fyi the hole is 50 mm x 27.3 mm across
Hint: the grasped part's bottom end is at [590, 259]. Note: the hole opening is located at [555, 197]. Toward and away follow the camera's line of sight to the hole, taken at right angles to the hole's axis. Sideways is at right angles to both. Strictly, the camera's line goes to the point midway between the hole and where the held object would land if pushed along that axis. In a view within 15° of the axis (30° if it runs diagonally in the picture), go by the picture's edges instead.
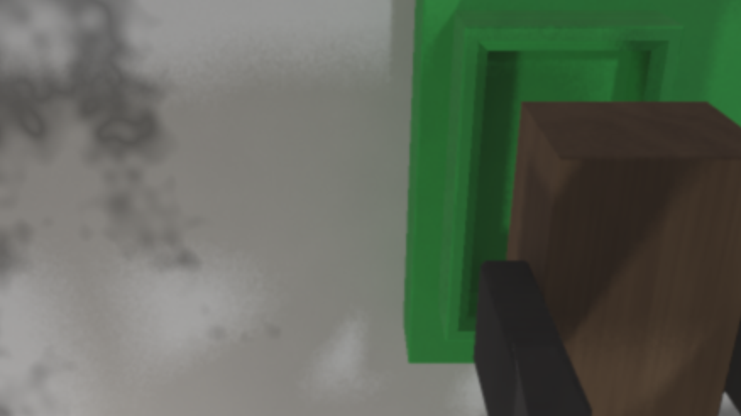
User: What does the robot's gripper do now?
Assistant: It's lined up and straight, so slide it straight in.
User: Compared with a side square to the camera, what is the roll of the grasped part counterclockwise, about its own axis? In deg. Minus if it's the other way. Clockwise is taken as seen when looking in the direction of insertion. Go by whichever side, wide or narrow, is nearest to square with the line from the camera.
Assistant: -34
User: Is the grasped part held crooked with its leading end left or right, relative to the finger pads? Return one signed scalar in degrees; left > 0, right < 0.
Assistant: 0
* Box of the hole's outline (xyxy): [469, 53, 654, 322]
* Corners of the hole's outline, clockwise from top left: [489, 53], [654, 53], [611, 322], [469, 322]
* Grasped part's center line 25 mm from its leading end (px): [636, 338]
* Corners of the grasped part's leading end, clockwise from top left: [521, 100], [706, 100], [649, 394], [493, 394]
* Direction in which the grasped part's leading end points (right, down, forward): [0.00, -0.49, 0.87]
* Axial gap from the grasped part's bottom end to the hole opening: 26.7 mm
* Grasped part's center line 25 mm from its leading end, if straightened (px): [636, 338]
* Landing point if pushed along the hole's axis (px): [555, 199]
